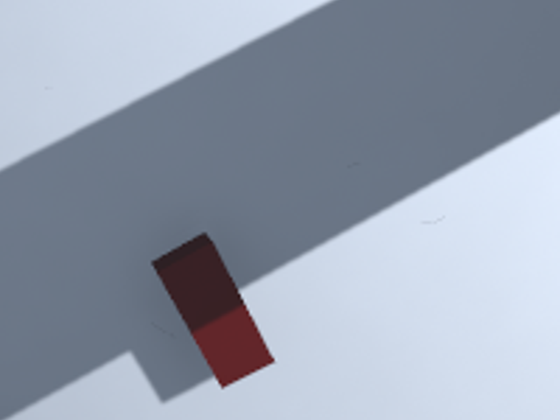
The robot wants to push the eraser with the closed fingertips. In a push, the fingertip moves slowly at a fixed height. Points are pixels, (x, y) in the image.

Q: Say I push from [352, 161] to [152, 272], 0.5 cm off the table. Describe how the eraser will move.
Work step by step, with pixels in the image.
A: In the image, it goes mostly left.
The center of mass is at [213, 312].
The push's line passes above the center of mass.
Pushing left, above the center of mass, turns it counterclockwise.
Answer: It slides, and turns counterclockwise by about 40° (seen from above).
